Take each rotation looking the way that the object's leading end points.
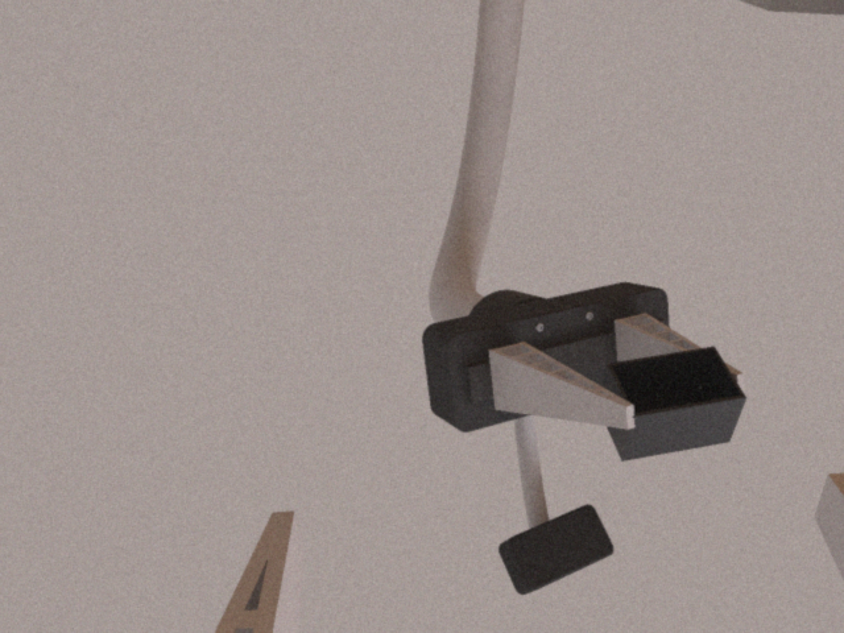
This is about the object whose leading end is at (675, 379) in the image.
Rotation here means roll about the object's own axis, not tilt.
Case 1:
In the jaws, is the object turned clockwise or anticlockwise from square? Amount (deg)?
anticlockwise, 13 degrees
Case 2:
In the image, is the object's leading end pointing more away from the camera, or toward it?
toward
